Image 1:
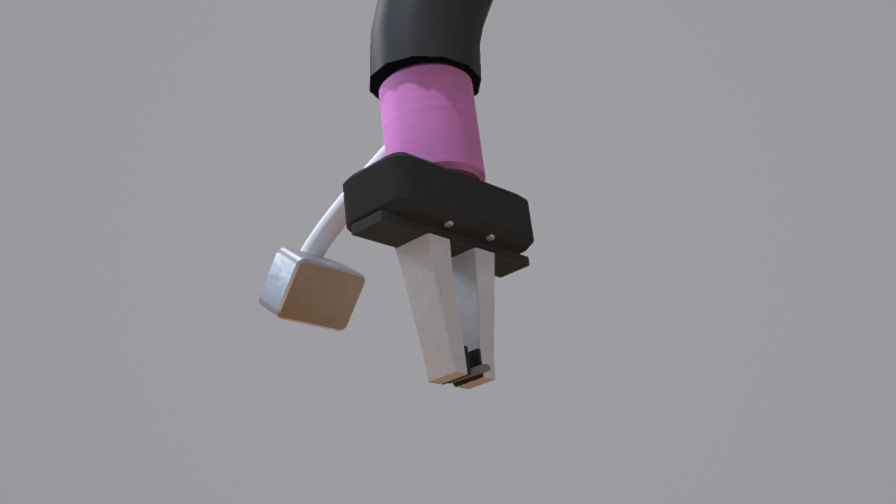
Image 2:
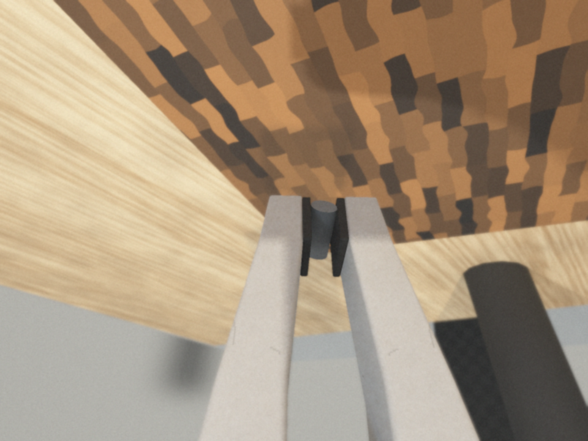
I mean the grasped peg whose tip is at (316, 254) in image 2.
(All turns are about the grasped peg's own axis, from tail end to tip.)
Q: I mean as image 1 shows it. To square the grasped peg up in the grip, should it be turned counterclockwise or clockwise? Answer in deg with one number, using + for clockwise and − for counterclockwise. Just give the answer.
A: +12

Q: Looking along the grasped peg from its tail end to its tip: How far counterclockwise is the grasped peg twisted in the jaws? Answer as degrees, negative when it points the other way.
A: -12
